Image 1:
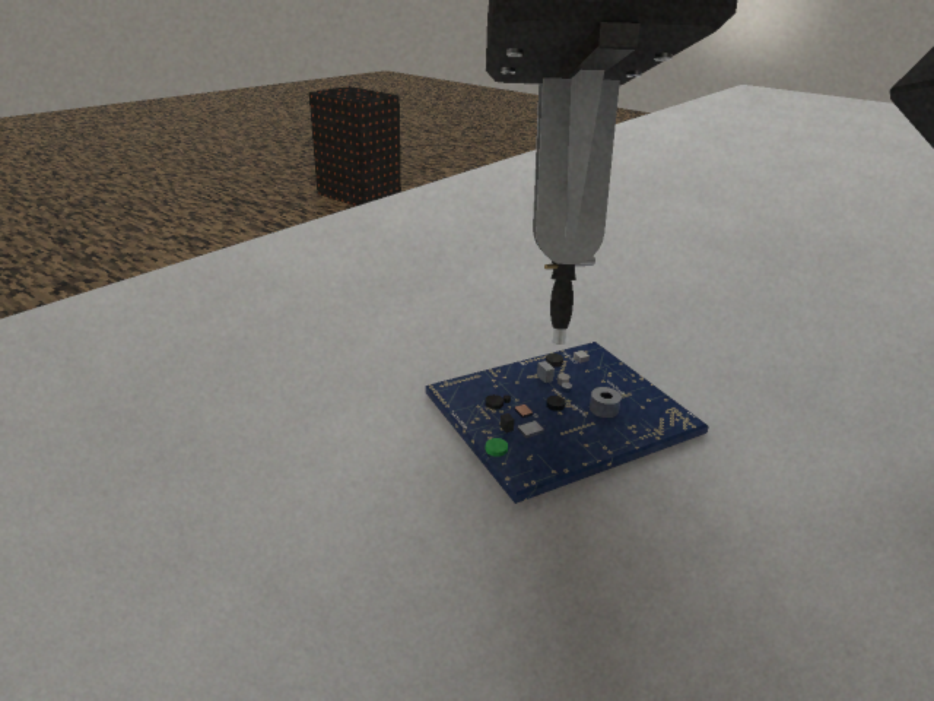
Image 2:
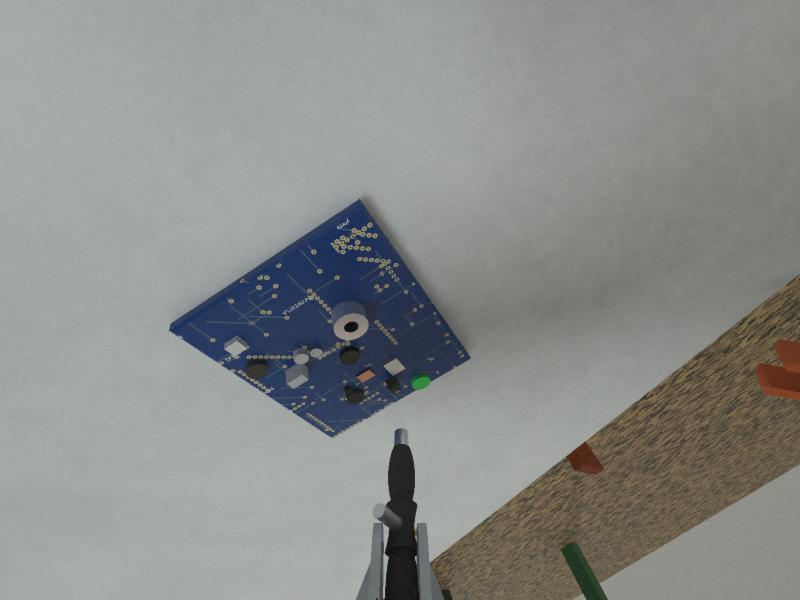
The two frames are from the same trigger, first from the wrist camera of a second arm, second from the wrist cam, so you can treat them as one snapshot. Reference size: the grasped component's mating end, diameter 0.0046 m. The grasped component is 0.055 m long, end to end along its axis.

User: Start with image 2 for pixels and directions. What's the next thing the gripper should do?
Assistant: Swing the grasped component's rear end 15.2° to the right, pivoting on its tip. Shift the grasped component 5.9 mm to the left and 23.5 mm nearer to the camera. Then guide it straight in.
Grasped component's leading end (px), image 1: (559, 343)
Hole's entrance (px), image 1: (606, 395)
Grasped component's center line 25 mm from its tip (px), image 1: (563, 272)
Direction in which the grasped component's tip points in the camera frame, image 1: [-0.03, 0.96, 0.27]
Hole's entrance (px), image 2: (351, 327)
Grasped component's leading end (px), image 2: (401, 432)
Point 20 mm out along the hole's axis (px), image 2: (363, 372)
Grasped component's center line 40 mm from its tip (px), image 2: (401, 578)
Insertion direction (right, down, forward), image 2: [-0.26, -0.62, 0.74]
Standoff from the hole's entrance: 27.8 mm
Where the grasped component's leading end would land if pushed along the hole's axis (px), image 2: (381, 367)
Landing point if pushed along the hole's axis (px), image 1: (550, 407)
